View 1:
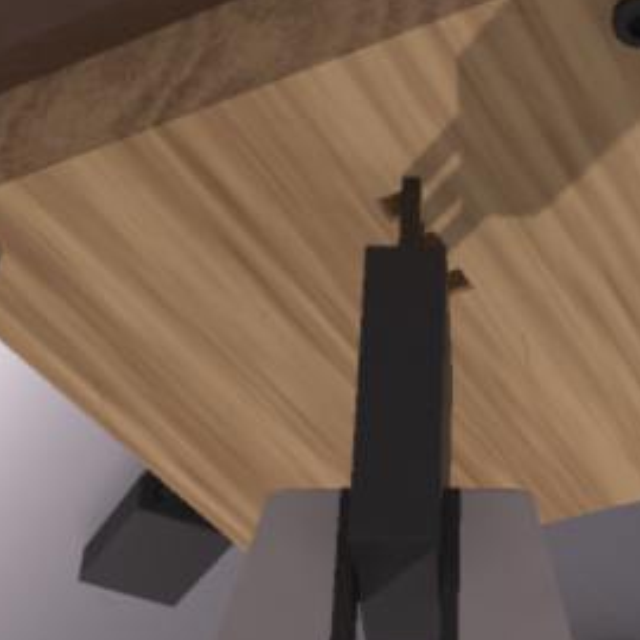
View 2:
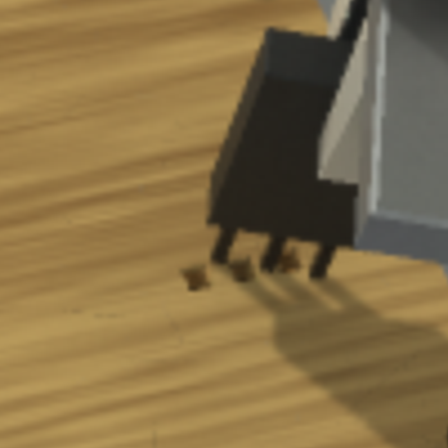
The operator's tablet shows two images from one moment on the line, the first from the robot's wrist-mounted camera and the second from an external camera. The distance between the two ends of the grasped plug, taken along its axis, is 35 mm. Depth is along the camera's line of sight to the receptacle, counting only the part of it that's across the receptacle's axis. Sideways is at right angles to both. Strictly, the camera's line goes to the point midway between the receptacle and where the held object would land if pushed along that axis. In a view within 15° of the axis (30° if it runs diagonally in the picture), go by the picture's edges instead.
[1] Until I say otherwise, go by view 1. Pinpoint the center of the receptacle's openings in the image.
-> (426,245)

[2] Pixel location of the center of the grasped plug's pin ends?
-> (415,228)

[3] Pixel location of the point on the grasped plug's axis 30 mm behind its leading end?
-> (402,538)

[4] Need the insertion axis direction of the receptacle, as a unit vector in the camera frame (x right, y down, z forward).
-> [0.00, -0.86, 0.51]

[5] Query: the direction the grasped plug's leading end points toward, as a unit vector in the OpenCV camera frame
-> [0.00, -0.86, 0.51]

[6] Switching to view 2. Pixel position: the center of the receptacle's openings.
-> (244,269)

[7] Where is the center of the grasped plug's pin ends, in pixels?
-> (267,265)

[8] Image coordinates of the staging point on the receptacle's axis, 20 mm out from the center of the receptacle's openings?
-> (289,157)

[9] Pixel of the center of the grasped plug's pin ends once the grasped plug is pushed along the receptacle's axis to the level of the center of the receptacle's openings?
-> (266,266)

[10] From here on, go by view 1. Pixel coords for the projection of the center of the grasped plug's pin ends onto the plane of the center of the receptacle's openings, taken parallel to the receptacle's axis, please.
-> (415,226)

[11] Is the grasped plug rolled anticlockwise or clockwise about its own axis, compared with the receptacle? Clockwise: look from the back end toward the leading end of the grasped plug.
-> Clockwise

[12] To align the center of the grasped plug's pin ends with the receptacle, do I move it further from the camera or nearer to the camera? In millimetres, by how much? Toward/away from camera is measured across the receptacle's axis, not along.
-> Further, 2.2 mm

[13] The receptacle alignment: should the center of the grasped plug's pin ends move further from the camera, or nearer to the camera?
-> Further

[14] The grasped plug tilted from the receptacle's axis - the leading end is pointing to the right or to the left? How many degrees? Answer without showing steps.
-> 0°

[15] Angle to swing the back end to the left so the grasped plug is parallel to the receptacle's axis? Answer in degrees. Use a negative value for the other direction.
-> 0
